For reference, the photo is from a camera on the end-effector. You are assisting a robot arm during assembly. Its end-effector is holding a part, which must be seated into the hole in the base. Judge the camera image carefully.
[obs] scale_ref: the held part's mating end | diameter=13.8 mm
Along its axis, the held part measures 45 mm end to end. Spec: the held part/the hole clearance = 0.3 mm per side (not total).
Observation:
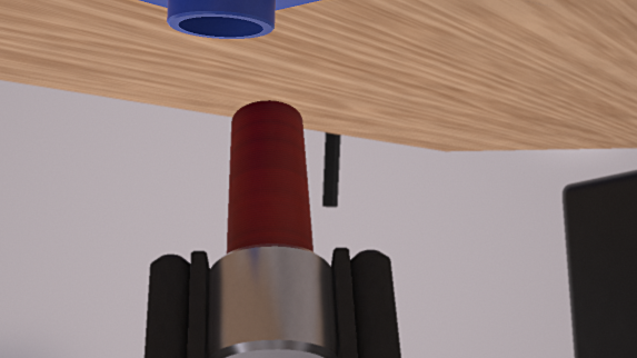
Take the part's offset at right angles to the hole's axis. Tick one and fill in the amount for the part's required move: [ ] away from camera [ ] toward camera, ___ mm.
Toward camera, 3.0 mm

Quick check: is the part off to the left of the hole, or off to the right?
It's off to the right.

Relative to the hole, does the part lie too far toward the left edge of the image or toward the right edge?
It lies too far toward the right edge.

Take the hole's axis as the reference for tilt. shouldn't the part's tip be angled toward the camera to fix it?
yes

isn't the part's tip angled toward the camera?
no

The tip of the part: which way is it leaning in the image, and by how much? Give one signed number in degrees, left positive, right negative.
2°
